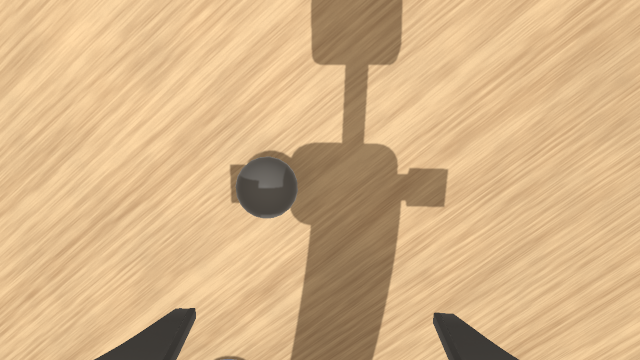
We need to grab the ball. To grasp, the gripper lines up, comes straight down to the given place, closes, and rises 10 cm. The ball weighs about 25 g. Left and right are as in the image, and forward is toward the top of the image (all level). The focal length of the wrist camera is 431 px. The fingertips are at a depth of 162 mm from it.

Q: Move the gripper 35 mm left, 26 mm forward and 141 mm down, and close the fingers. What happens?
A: A finger catches its edge, and pushes it aside.

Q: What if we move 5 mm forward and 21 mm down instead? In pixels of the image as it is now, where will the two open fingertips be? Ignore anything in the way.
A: (209, 274) and (421, 278)

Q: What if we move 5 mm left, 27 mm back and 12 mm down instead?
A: (197, 352) and (409, 356)
